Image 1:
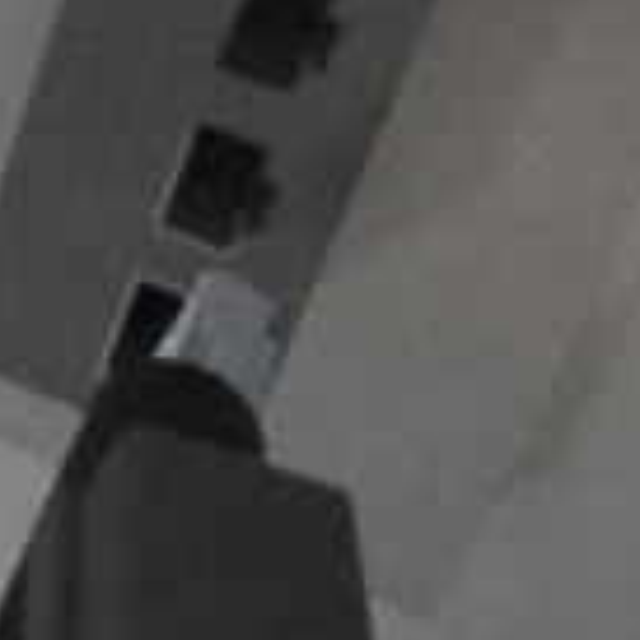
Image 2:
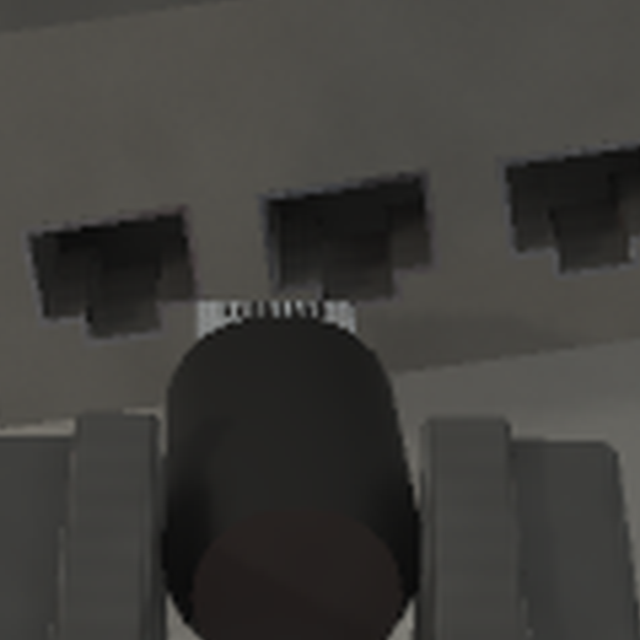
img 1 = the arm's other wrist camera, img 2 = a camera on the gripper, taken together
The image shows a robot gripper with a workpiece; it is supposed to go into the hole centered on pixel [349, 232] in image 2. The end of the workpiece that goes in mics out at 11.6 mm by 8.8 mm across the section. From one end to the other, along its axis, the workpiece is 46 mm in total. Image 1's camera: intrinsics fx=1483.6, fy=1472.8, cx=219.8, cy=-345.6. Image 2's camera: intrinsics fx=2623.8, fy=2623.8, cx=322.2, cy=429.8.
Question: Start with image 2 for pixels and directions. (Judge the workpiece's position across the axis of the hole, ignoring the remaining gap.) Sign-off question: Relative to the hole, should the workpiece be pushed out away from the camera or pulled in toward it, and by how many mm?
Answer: In toward the camera, 4.9 mm
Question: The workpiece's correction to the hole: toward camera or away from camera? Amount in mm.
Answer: Toward camera, 4.9 mm.
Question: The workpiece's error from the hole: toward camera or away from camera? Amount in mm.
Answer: Away from camera, 4.9 mm.
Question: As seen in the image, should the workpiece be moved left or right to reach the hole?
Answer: Right
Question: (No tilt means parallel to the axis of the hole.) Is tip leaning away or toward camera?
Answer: away
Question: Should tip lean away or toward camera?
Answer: toward
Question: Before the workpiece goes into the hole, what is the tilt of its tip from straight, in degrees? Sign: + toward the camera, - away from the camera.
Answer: -4°
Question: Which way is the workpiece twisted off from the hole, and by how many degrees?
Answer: Clockwise, 9°
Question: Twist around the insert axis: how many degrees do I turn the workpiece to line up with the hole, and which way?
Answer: 9°, counterclockwise
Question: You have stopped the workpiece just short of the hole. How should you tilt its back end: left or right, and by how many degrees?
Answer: Left, 2°
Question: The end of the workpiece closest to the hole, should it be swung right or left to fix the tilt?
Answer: It should be swung right.
